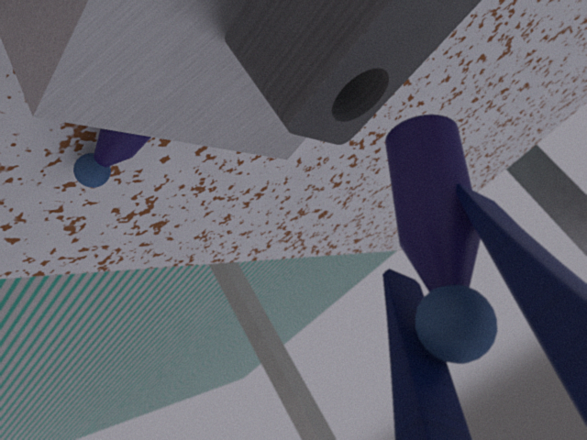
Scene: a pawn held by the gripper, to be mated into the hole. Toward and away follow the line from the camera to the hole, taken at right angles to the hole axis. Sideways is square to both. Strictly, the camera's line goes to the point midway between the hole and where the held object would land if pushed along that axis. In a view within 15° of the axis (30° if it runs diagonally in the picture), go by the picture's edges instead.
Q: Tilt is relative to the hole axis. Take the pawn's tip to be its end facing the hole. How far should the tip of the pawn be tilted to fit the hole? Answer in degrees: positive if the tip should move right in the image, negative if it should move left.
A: -24°
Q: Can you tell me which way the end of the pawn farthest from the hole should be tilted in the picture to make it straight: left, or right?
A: Right
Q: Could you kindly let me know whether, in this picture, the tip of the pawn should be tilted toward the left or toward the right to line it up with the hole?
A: The tip should be tilted toward the left.
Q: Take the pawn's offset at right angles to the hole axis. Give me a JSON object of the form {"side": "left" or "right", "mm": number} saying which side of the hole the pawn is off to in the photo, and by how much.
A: {"side": "right", "mm": 6.7}
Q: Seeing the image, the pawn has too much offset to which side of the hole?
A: The right
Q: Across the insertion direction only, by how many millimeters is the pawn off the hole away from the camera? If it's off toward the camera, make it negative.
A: -2.6 mm
